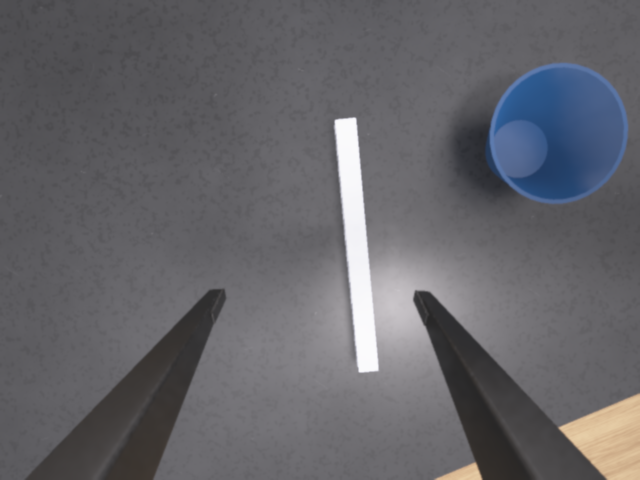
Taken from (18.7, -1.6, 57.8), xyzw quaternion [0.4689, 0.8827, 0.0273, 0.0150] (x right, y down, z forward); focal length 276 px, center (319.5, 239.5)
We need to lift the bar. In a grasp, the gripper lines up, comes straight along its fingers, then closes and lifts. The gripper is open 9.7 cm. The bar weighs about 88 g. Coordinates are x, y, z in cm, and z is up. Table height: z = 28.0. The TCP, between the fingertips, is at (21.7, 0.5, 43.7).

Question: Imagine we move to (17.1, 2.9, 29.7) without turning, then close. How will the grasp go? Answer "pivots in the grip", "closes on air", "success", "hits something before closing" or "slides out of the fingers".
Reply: success
